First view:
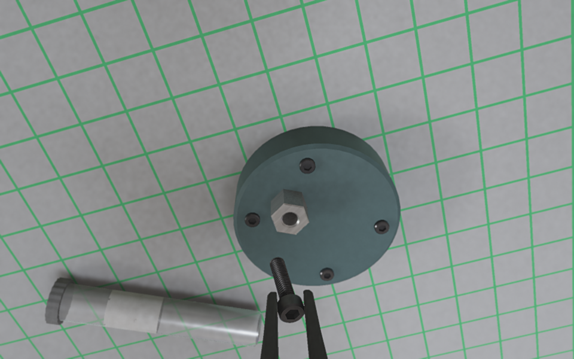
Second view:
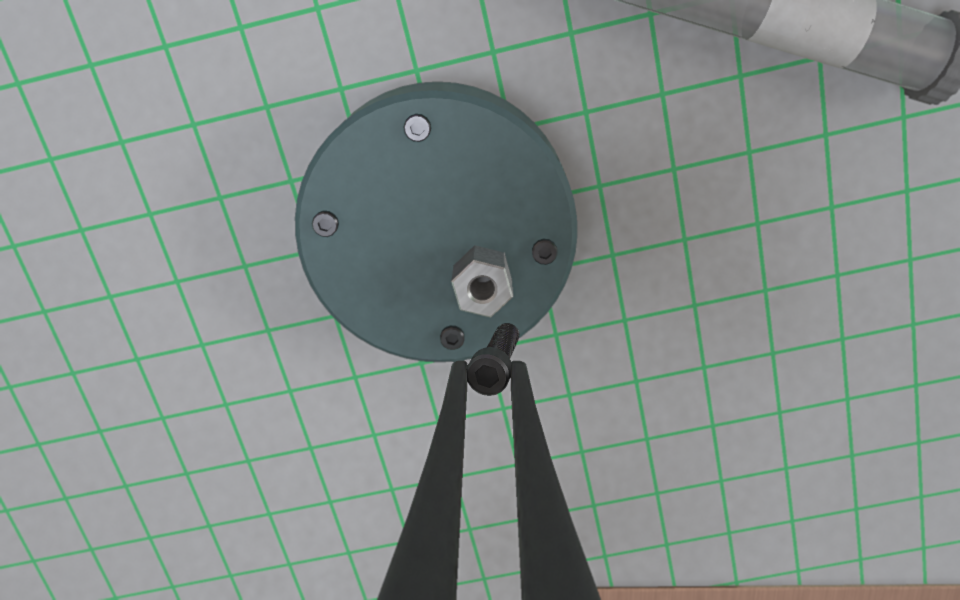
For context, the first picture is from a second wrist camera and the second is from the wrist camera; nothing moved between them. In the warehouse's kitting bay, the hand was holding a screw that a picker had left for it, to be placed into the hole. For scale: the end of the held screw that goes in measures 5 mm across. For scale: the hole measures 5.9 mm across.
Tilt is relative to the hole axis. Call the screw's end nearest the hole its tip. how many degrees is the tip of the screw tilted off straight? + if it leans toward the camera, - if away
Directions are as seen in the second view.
-4.8°
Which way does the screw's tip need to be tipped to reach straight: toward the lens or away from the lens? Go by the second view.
Toward the lens, by 4.8°.
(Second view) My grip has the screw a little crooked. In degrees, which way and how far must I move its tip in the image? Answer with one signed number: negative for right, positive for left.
10.4°
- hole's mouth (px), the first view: x=290, y=219
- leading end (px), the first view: x=276, y=262
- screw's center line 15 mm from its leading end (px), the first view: x=286, y=295
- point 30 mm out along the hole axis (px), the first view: x=293, y=270
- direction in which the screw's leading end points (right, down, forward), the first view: [-0.22, -0.51, 0.83]
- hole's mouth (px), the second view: x=482, y=289
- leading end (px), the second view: x=507, y=334
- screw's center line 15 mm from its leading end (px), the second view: x=494, y=360
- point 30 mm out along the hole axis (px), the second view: x=481, y=344
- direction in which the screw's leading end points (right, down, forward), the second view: [0.18, -0.28, 0.94]
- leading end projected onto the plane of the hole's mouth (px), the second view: x=505, y=289
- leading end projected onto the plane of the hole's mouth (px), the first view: x=276, y=220
